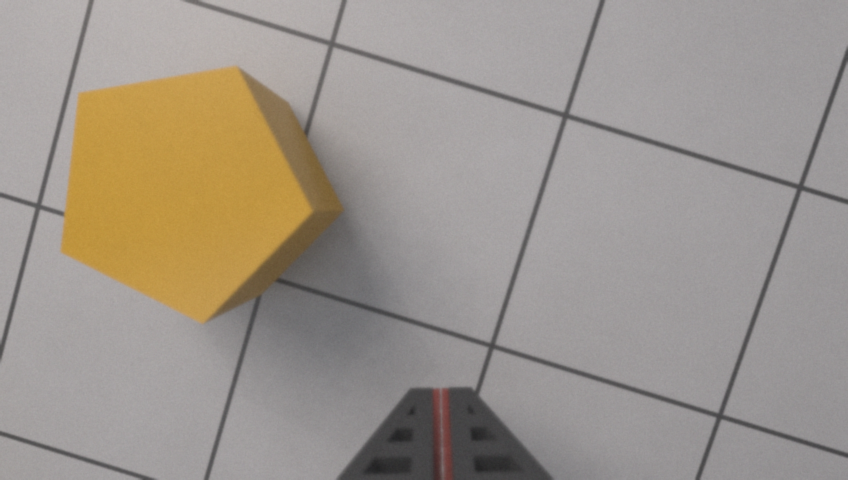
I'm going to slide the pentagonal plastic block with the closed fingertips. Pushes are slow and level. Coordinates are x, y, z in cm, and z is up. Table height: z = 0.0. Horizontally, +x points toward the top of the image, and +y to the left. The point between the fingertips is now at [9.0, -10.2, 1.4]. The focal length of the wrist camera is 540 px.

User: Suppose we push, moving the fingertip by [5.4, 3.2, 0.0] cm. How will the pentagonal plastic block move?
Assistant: It slides, and turns counterclockwise by about 40° (seen from above).
